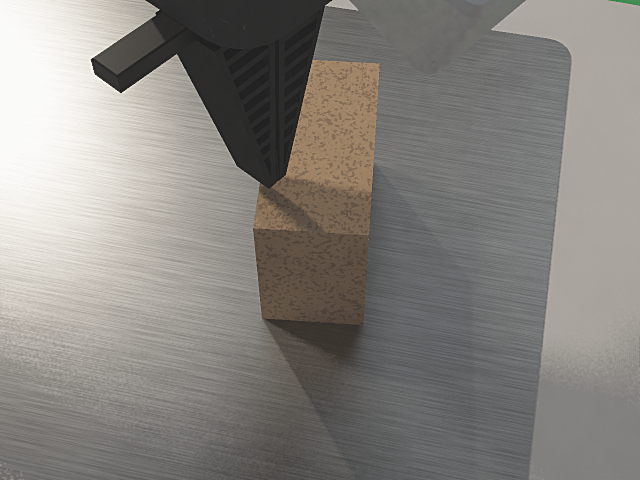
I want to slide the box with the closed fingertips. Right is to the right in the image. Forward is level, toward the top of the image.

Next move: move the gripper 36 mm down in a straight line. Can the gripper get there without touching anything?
No
